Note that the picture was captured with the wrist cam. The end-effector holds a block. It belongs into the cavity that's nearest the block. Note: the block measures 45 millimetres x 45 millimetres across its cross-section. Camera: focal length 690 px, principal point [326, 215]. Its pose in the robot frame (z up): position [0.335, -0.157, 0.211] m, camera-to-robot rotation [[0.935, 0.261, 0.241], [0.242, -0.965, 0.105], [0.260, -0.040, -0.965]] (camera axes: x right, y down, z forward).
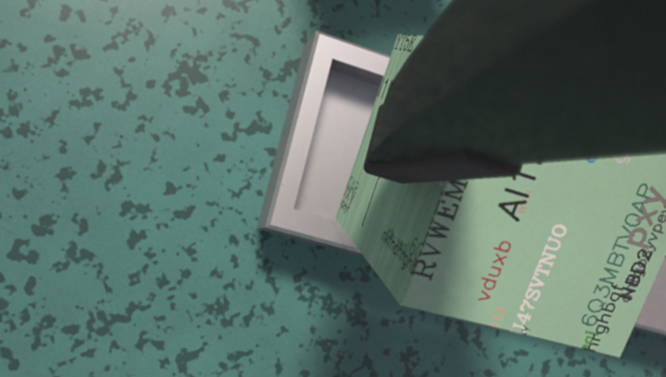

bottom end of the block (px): [450, 155]
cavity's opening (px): [385, 154]
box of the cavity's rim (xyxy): [293, 58, 470, 248]
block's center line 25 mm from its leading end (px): [494, 178]
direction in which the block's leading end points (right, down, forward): [-0.20, -0.27, 0.94]
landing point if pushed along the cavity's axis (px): [390, 172]
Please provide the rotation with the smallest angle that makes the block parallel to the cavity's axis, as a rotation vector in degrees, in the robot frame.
[-18, -2, 0]
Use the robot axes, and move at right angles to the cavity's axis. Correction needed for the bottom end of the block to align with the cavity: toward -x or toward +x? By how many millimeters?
2.8 mm -x
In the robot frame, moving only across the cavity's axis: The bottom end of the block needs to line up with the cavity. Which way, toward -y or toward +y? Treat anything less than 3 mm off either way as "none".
+y
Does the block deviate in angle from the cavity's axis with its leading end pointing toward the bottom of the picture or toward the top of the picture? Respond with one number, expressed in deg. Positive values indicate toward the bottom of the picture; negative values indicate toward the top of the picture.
-16
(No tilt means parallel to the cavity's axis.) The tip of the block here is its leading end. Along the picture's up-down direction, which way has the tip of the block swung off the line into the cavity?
Upward
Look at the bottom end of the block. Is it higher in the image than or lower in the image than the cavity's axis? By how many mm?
5.4 mm lower
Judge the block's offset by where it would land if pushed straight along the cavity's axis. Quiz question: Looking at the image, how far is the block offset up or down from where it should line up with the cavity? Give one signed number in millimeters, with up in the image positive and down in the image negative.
-5.4 mm
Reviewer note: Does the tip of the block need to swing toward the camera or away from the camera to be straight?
The tip needs to swing 9° toward the camera.
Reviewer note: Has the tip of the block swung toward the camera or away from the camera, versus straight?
The tip has swung 9° away from the camera.
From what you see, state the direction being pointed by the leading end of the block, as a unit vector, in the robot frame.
[-0.03, 0.32, -0.95]
